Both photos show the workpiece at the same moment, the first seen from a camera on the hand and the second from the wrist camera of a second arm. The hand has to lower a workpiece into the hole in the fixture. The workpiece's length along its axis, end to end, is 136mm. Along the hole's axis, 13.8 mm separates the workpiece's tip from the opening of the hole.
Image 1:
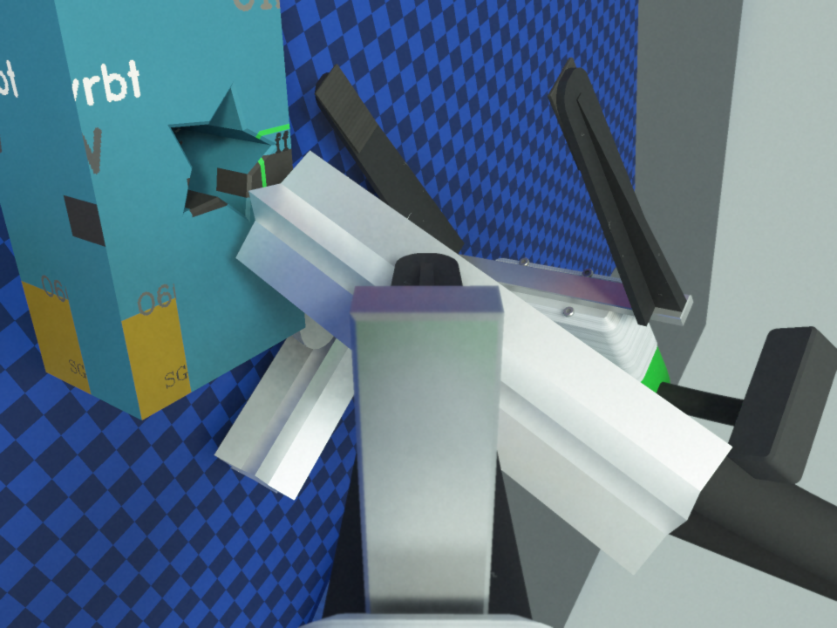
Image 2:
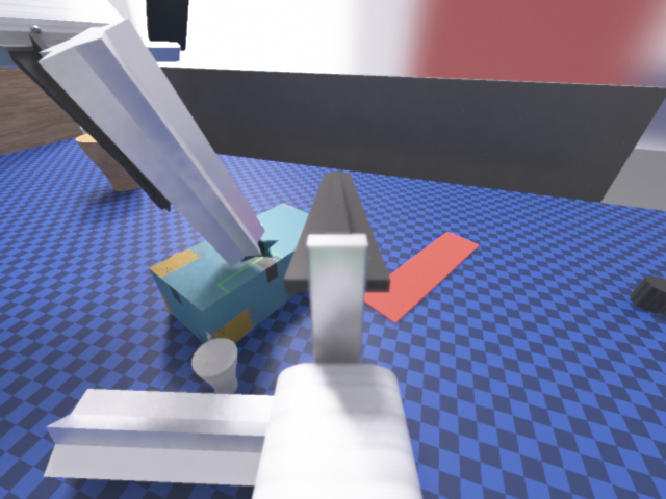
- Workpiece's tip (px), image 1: (282, 210)
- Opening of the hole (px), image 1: (224, 159)
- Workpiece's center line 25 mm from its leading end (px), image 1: (343, 256)
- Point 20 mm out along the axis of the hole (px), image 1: (275, 169)
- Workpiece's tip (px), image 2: (243, 245)
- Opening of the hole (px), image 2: (255, 248)
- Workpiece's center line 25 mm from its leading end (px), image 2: (227, 224)
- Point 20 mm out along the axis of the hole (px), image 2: (251, 227)
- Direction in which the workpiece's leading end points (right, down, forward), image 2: [0.22, 0.59, 0.78]
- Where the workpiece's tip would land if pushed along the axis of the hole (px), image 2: (246, 260)
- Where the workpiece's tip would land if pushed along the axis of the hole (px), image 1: (249, 202)

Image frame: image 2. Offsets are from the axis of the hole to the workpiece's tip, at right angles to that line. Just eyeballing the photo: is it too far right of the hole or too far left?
It's too far left.

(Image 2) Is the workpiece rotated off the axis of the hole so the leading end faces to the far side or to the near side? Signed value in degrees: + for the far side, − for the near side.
12

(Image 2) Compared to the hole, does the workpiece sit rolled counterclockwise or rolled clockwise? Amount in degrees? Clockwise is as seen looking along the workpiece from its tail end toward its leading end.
1° counterclockwise

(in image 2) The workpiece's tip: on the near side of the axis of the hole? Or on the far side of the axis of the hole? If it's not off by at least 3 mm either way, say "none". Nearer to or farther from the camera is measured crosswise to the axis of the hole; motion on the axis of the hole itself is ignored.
Near side

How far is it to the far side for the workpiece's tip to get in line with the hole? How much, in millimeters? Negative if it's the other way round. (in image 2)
15

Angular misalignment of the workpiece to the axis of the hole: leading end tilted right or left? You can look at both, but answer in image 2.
Right

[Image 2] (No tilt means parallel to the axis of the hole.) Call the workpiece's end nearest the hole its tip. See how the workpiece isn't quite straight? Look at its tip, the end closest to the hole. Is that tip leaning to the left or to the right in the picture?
Right

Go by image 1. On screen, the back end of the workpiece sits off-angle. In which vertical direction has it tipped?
Down

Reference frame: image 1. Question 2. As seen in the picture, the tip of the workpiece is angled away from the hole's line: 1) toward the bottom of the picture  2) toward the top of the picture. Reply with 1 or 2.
2
